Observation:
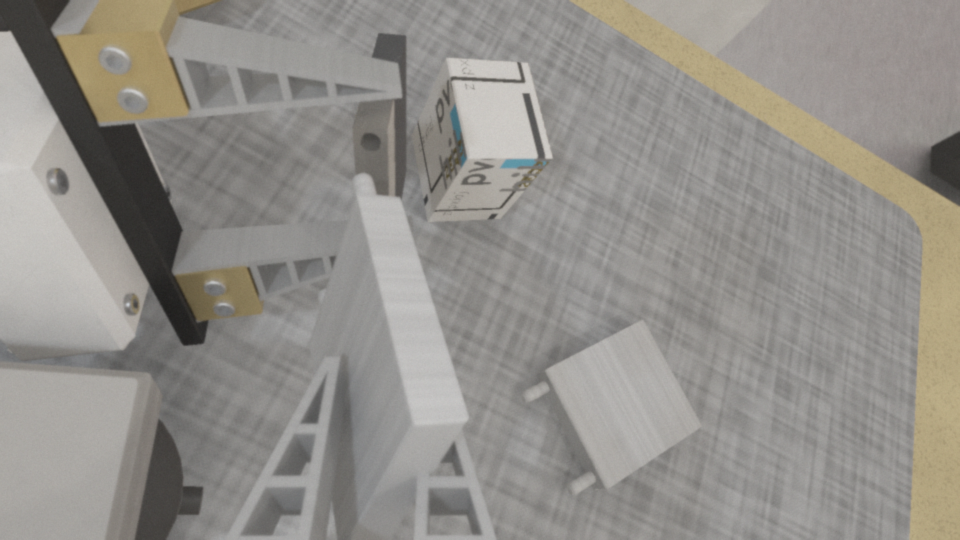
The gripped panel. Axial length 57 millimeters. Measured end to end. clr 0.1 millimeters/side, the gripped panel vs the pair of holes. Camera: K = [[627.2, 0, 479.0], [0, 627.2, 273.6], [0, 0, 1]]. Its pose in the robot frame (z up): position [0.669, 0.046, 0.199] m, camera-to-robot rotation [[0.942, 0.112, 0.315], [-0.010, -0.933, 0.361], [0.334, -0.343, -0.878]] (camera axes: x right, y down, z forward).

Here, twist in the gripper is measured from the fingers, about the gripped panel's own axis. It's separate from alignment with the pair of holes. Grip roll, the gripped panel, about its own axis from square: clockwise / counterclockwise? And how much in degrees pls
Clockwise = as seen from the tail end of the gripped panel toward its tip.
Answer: 20.2° clockwise

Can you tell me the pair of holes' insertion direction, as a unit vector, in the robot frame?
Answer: [0.15, 0.92, -0.37]

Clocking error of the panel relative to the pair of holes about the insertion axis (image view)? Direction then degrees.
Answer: CW 16.9 deg

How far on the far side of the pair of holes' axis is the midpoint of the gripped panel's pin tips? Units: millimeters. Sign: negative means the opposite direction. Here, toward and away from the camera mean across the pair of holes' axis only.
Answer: 5.1

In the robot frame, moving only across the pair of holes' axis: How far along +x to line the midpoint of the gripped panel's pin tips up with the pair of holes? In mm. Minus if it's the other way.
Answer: 4.7

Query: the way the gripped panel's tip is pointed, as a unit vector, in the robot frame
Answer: [-0.15, 0.91, -0.39]

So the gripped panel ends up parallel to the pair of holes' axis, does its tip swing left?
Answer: No

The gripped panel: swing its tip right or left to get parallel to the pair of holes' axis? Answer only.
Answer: Right

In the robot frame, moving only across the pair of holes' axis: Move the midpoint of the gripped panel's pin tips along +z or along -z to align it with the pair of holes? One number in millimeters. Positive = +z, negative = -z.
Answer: 5.1

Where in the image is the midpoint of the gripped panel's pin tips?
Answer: (342, 240)

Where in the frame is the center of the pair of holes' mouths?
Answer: (373, 206)

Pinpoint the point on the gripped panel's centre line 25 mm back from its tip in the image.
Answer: (362, 333)

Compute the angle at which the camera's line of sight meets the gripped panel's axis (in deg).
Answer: 44.9

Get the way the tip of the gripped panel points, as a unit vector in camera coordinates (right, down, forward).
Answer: [-0.28, -0.73, 0.63]

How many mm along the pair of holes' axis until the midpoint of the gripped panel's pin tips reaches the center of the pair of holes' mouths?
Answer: 7.0 mm

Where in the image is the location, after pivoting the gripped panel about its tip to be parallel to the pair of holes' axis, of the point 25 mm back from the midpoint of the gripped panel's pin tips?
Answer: (320, 332)

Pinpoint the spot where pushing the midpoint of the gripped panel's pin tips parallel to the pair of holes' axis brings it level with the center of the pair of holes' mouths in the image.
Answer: (347, 219)
